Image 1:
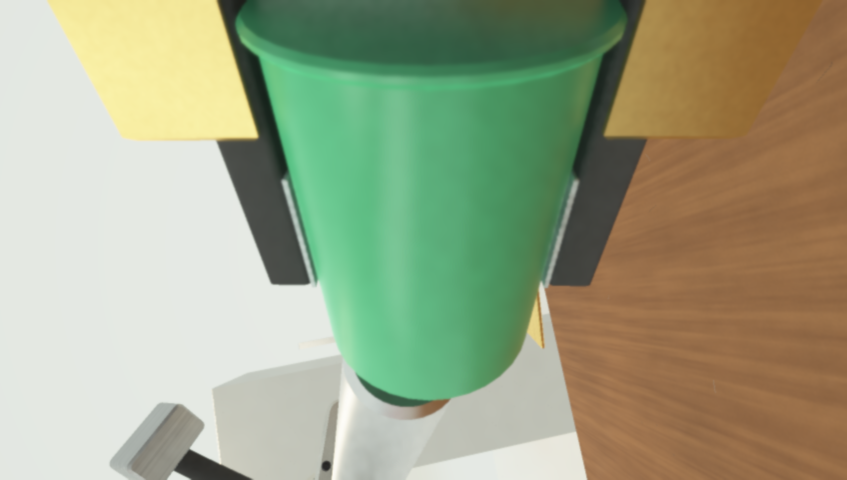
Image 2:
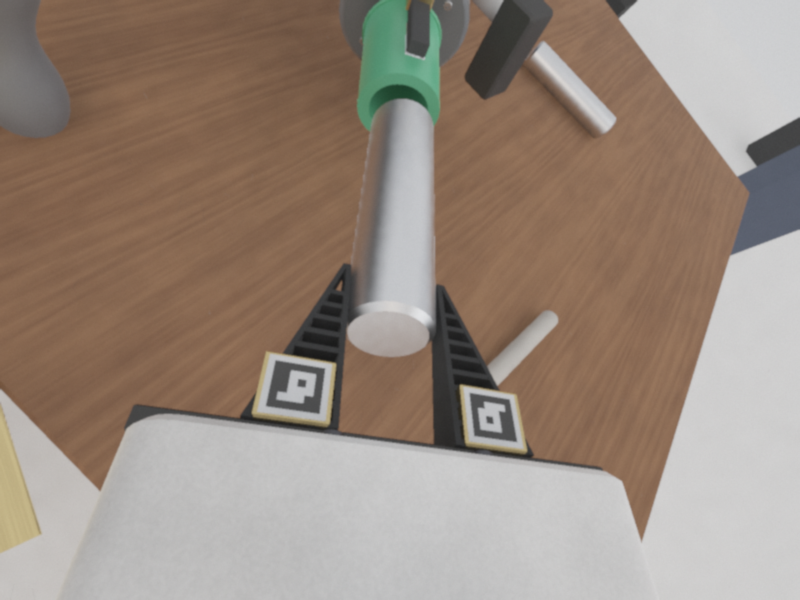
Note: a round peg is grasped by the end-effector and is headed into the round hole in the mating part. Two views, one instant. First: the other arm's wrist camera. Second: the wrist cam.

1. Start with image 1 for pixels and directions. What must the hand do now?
Swing the round peg's back end 11° right and 5° closer to the camera, pivoting on its tip. Shift the round peg 5.8 mm right. Then push it straight in.
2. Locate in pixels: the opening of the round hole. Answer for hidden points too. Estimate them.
(429, 308)
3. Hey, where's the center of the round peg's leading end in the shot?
(404, 355)
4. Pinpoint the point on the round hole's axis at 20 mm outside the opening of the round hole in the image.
(429, 359)
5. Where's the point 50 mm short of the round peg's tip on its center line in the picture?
(381, 428)
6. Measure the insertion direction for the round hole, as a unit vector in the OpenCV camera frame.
[-0.01, -0.73, -0.69]
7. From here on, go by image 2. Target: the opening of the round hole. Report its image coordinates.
(398, 110)
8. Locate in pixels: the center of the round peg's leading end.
(402, 126)
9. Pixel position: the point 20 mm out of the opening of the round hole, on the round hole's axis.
(397, 140)
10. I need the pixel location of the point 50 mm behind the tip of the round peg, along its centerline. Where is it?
(397, 195)
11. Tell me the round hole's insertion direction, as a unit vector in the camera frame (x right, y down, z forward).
[0.03, -0.89, 0.45]
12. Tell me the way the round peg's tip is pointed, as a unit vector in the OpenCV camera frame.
[0.04, -0.78, 0.62]
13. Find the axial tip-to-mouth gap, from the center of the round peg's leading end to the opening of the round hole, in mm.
16.9 mm
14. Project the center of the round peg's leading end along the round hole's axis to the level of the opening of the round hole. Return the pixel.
(403, 101)
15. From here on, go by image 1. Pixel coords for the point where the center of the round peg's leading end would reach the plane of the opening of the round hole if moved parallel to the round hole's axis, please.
(401, 310)
